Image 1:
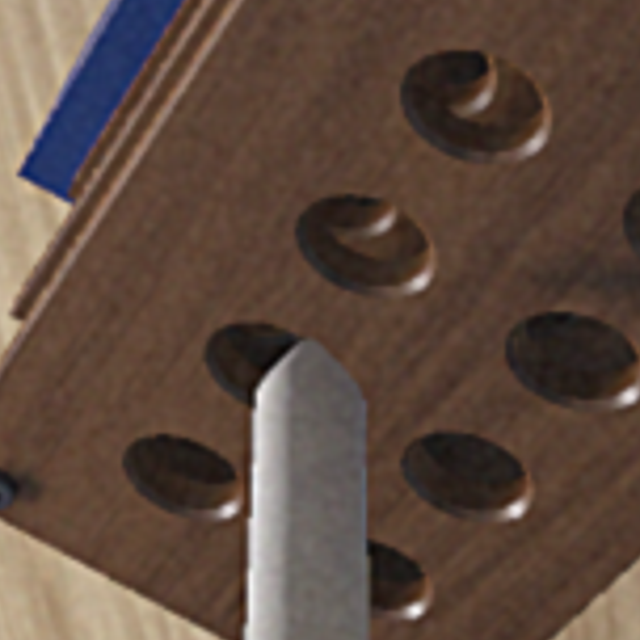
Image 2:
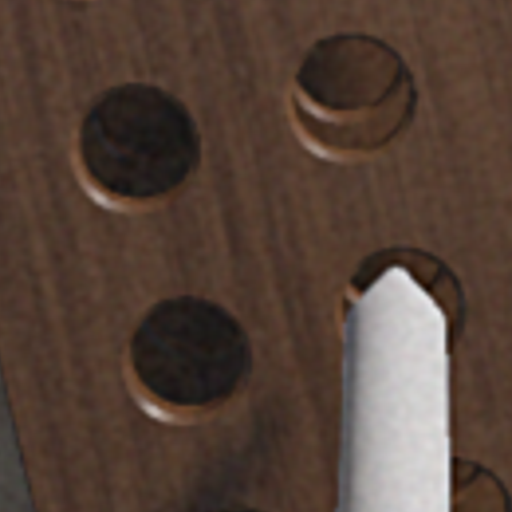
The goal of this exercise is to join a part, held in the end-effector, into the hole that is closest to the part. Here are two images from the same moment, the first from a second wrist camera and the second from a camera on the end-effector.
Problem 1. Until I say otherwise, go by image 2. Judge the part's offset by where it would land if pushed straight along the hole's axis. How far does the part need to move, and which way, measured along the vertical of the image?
4.6 mm toward the bottom
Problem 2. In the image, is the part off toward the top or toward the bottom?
Top
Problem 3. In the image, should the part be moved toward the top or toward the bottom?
Bottom
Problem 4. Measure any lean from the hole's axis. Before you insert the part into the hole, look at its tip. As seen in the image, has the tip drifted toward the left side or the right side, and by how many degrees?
The right side, 2.4 degrees
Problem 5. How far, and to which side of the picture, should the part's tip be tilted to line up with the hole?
2.4° to the left
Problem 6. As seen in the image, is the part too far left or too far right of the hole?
Too far left
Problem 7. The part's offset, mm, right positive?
-0.8 mm
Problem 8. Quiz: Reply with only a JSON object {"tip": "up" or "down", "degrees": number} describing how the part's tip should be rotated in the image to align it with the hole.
{"tip": "down", "degrees": 21.3}
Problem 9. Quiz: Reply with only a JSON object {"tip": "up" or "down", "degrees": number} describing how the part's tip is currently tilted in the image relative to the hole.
{"tip": "up", "degrees": 21.3}
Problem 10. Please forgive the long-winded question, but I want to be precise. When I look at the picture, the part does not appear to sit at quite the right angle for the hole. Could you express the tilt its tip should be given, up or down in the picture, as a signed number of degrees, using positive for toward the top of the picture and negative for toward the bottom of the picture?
-21.3°
